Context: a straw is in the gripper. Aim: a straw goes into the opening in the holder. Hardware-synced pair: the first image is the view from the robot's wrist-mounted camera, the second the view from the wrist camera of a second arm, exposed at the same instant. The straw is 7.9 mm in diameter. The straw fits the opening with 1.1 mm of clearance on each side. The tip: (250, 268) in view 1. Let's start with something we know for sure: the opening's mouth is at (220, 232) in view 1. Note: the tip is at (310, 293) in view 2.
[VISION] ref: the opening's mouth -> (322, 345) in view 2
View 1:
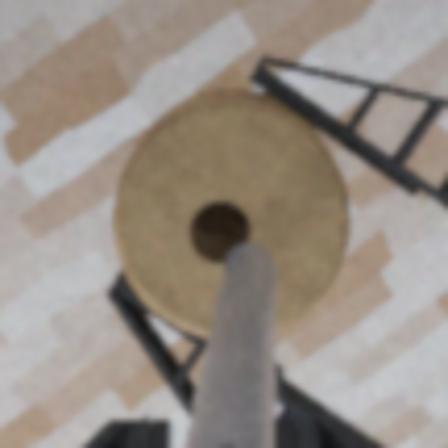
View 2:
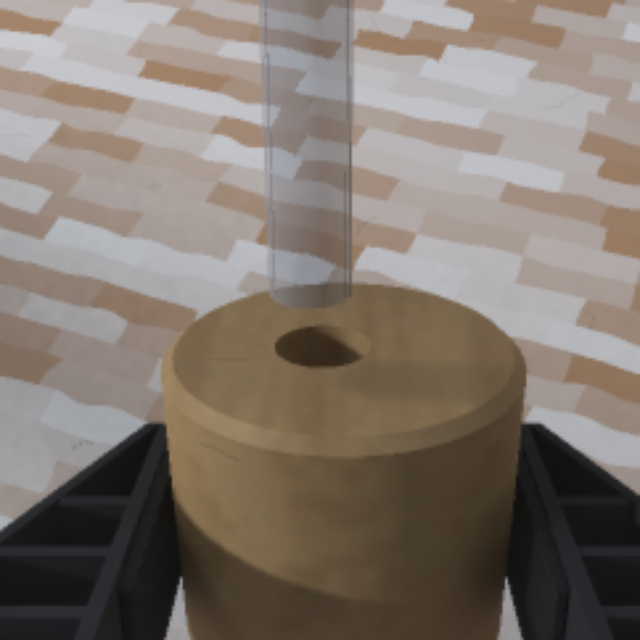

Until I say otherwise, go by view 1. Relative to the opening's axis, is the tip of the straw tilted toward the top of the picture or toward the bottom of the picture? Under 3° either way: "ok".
ok
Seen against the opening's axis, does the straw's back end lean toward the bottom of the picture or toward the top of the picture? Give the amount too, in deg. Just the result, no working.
Up, 1.1°
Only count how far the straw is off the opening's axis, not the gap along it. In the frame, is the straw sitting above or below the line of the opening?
Below
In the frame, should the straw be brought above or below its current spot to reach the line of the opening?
Above
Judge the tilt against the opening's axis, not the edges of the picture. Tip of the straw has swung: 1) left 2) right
2
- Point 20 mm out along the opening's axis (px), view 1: (219, 251)
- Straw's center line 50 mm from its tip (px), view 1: (243, 325)
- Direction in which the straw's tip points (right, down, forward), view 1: [0.03, -0.24, 0.97]
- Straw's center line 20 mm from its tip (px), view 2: (307, 79)
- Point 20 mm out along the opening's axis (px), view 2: (320, 160)
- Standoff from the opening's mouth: 8.8 mm
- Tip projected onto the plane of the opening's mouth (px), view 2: (312, 373)
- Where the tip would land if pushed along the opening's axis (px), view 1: (249, 259)
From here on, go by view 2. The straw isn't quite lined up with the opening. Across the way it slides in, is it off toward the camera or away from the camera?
toward
